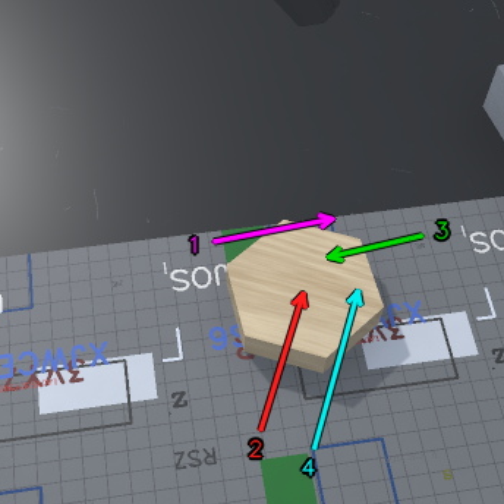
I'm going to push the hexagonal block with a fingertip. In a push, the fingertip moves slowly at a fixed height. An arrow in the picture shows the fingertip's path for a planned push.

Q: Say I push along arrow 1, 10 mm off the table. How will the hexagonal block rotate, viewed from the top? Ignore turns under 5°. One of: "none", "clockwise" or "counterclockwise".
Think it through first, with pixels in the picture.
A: The push goes from [214, 241] to [332, 218].
In the picture, it goes mostly right.
The center of mass is at [302, 294].
The push's line passes above the center of mass.
Pushing right, above the center of mass, turns it clockwise.
Answer: clockwise
